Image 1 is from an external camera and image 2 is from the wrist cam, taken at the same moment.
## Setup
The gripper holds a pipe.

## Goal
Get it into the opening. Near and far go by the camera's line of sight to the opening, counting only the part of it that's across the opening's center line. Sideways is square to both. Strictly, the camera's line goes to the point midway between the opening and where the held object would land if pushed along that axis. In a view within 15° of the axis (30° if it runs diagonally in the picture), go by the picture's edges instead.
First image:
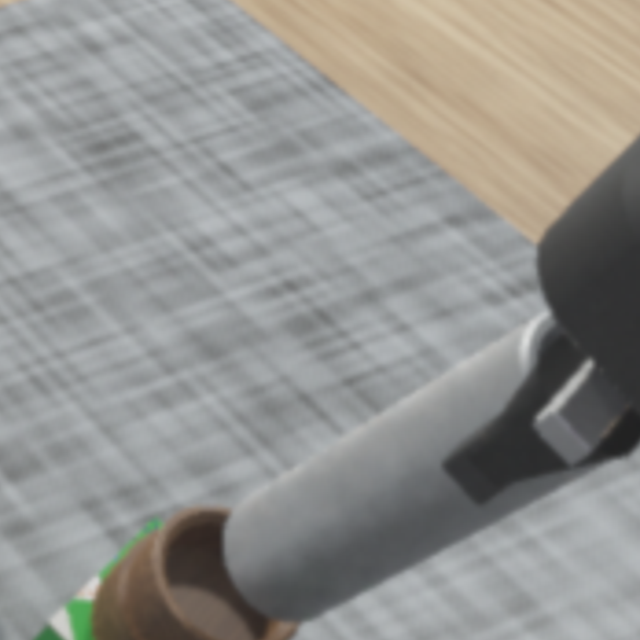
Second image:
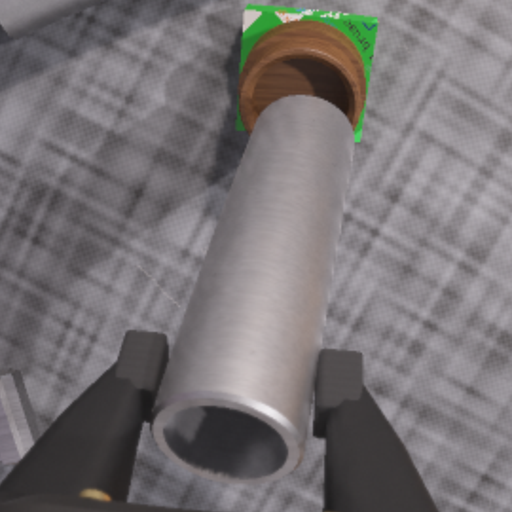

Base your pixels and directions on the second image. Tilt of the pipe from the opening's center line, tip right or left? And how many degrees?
5° right
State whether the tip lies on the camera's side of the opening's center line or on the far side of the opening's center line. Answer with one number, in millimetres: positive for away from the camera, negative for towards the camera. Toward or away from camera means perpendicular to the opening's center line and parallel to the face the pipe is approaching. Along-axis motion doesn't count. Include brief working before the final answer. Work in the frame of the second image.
The second image: tip at x=303, y=139, opening at x=299, y=106
The first image: tip at x=282, y=557, opening at x=230, y=578
Let g be the gap along the axis, d the offset away from the second image's camera, and s the offset to the right in the second image
s ≈ 2.6 mm
In the second image it looks 9.7 mm out along the axis: 0.35 g + 0.94 d - 0.02 s = 9.7
In the first image it looks 11.6 mm out along the axis: 0.65 g - 0.01 d + 0.76 s = 11.6
Solving: g = 14.9 mm, d = 4.8 mm
Answer: 4.8
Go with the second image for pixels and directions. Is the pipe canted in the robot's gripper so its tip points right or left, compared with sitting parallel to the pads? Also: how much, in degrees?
5° right
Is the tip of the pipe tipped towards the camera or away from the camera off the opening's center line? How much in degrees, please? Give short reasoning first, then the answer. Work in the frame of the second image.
Tip at x=303, y=139
50 mm back along its center line: x=274, y=245
If it were straight, that would be at x=294, y=222
The difference has a component of 27.7 px away from the camera
At about 3.57 px/mm, that's 27.7 / 3.57 = 7.8 mm
Its tail end leans asin(7.8 / 50) = 9° that way, so its tip points towards the camera
Answer: 9° towards
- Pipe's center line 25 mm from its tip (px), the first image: x=344, y=521
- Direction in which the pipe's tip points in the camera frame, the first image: [-0.41, 0.44, 0.80]
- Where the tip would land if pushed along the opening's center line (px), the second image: x=306, y=121
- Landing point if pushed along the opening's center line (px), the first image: x=251, y=588
